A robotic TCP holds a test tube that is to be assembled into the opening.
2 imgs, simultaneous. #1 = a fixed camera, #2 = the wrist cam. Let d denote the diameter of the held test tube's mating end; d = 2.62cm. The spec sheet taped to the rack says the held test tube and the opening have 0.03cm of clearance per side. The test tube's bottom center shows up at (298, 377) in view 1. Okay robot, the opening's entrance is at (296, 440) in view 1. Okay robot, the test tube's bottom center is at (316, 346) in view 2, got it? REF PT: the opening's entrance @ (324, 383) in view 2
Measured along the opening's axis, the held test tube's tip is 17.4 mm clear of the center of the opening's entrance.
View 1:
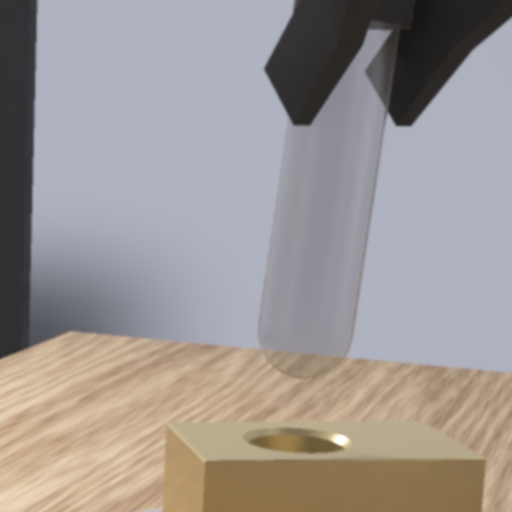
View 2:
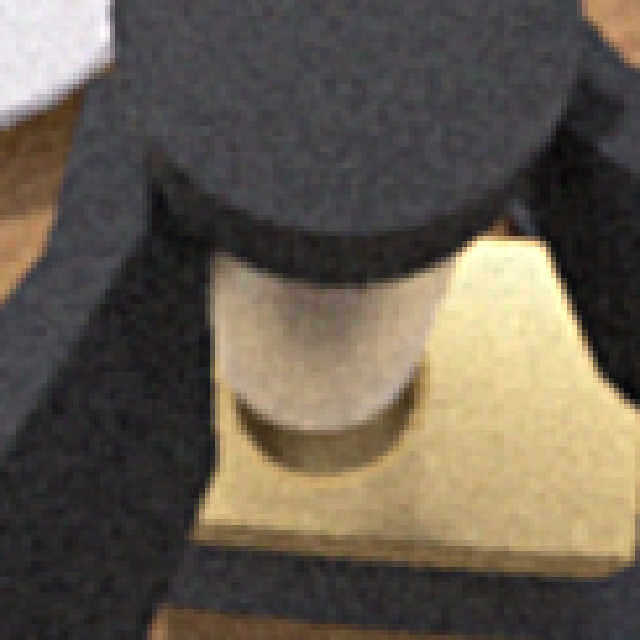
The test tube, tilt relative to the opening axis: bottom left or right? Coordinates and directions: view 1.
left
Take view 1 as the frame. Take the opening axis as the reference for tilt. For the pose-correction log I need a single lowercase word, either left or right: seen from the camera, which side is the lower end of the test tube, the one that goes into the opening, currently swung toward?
left
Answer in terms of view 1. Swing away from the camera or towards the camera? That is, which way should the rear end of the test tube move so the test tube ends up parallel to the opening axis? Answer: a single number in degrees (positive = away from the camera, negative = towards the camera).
-3
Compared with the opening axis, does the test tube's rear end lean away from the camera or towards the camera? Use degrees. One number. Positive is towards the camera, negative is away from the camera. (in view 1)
-3
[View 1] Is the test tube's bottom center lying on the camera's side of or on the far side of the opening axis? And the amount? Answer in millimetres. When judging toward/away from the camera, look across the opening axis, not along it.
far side, 2.0 mm
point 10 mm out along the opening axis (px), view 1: (298, 405)
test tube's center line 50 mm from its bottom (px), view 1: (324, 198)
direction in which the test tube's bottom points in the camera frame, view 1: [-0.12, 0.98, 0.14]
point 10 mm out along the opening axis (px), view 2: (318, 371)
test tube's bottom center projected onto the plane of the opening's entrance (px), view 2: (326, 369)
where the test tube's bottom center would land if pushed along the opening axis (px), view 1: (294, 438)
